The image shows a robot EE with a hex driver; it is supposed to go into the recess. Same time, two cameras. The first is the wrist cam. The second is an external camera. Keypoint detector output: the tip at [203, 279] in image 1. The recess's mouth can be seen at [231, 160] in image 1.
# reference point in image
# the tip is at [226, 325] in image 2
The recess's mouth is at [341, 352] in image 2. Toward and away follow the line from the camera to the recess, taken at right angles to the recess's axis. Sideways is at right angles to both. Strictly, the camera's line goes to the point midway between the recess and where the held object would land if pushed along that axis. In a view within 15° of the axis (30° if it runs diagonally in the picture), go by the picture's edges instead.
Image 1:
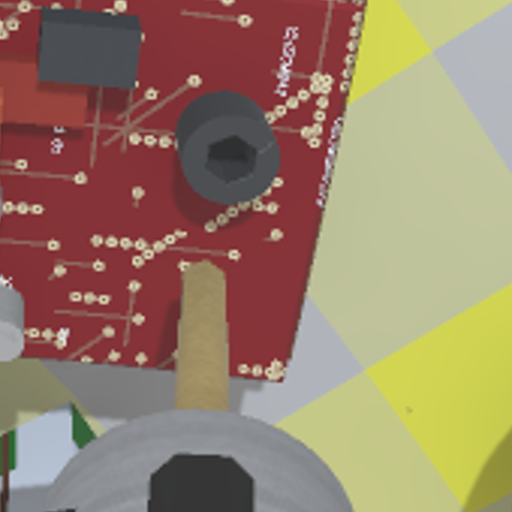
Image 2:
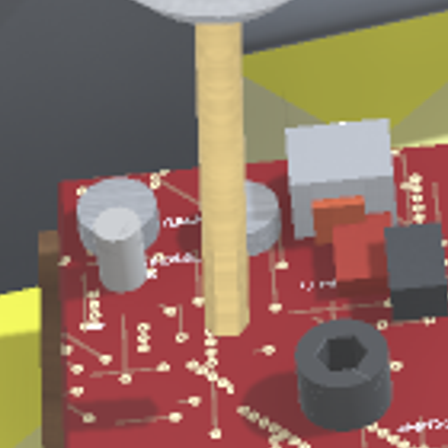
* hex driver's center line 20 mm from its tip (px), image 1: [202, 386]
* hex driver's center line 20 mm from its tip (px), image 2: [221, 149]
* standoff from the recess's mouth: 3.6 mm
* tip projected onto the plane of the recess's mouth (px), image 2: [230, 353]
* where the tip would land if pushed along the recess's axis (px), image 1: [198, 260]

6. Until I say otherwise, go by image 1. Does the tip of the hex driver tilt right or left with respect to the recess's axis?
right

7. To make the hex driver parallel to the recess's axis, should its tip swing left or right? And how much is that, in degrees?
5° left

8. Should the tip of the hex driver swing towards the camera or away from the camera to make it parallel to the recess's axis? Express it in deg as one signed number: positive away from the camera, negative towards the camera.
-6

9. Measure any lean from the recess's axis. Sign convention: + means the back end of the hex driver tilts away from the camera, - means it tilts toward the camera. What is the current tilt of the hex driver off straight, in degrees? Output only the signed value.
-6

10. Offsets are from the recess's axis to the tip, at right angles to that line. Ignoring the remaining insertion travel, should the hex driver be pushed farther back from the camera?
No.

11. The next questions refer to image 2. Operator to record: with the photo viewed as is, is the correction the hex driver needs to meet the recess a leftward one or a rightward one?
Rightward

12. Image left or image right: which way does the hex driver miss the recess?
Image left
